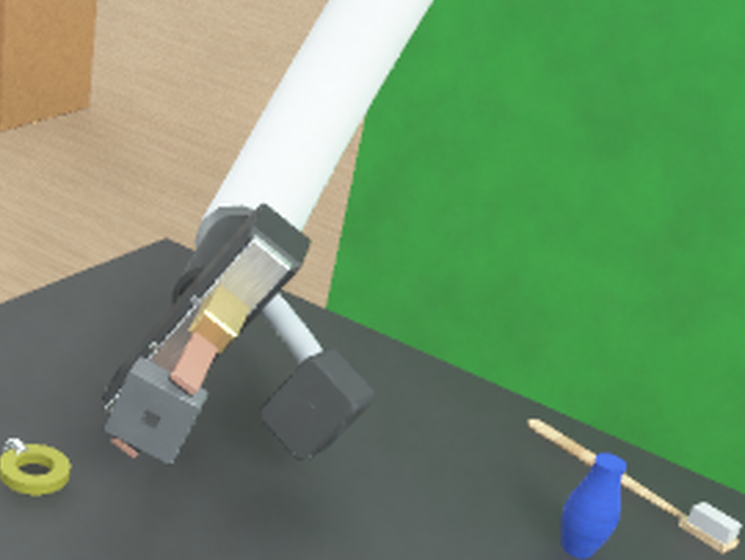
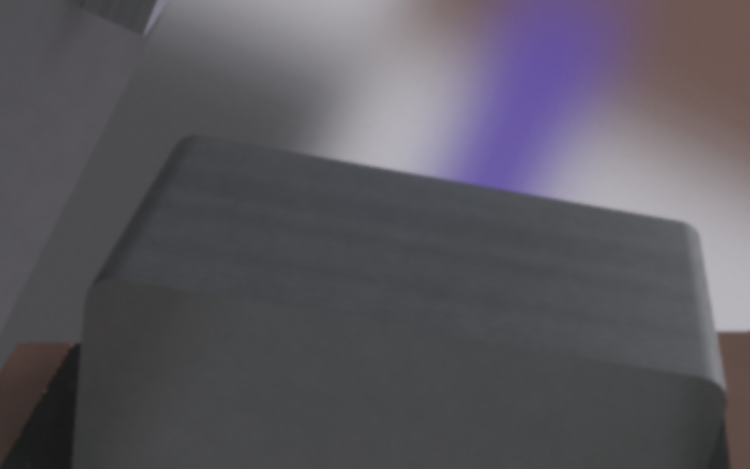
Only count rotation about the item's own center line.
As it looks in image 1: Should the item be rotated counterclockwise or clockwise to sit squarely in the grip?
Clockwise
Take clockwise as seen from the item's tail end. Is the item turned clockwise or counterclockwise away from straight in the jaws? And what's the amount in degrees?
Clockwise, 14°
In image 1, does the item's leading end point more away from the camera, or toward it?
Toward
